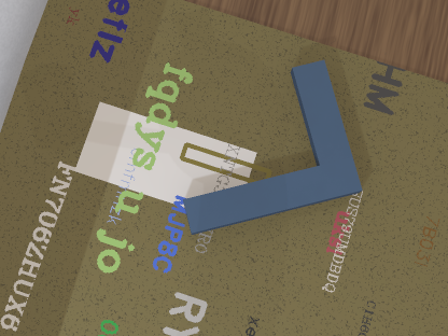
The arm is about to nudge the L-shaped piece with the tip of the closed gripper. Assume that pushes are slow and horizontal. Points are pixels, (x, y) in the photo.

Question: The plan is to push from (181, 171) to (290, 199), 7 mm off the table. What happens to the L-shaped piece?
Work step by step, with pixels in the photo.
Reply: In the photo, it goes mostly right.
The center of mass is at (290, 165).
The push's line passes below the center of mass.
Pushing right, below the center of mass, turns it counterclockwise.
Answer: It slides, and turns counterclockwise by about 25° (seen from above).
